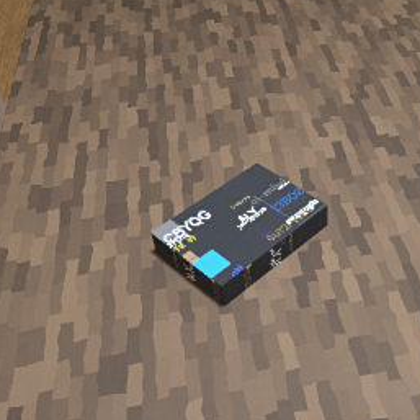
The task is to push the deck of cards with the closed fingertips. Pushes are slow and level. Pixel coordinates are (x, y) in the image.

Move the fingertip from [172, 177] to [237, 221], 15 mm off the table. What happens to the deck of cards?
It slides along with almost no turn.

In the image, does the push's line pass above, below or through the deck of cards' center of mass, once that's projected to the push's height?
Through it

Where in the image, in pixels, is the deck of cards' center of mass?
[242, 228]

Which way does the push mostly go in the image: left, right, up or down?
right
